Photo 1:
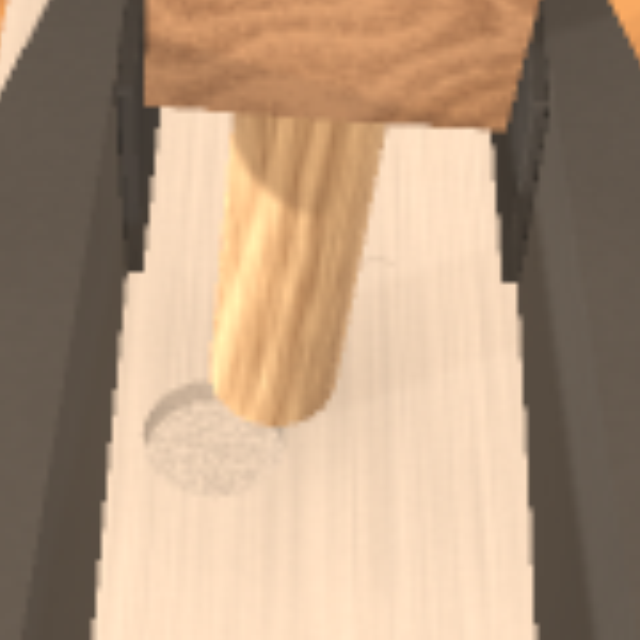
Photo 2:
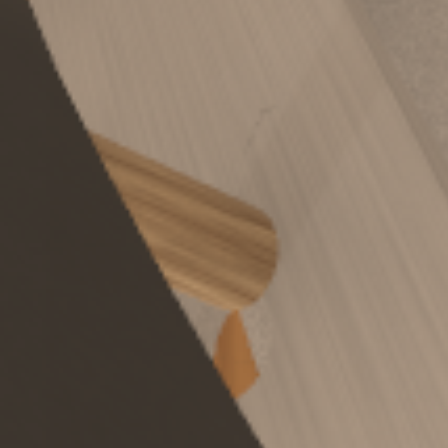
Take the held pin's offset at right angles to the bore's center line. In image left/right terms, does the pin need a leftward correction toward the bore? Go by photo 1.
Yes
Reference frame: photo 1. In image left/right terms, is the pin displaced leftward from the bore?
No
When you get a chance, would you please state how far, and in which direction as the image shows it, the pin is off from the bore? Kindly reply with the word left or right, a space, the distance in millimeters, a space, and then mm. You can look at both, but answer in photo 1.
right 5 mm
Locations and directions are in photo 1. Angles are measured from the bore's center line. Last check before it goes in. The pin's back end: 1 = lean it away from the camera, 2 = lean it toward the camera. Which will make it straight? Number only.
1
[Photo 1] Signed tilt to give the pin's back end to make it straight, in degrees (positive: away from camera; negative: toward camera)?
+4°
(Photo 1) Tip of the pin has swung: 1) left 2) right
1
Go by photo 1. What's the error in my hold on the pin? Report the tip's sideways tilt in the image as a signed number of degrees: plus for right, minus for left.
-3°
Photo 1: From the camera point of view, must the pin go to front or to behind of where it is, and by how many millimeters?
To front, 6 mm
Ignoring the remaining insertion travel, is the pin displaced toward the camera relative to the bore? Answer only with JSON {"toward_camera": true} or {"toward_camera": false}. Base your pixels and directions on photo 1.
{"toward_camera": false}
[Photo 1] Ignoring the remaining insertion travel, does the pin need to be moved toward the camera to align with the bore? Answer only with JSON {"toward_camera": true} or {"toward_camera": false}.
{"toward_camera": true}
